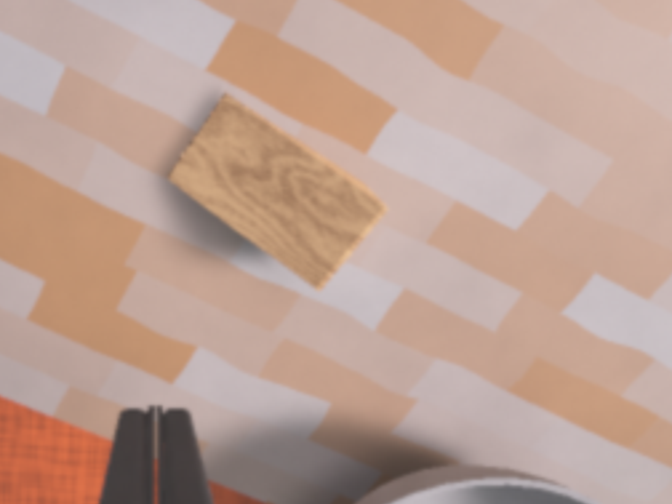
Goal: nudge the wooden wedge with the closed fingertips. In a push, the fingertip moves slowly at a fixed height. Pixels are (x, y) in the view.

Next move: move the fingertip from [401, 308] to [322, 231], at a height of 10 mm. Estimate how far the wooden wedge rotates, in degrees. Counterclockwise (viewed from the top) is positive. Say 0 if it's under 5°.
0
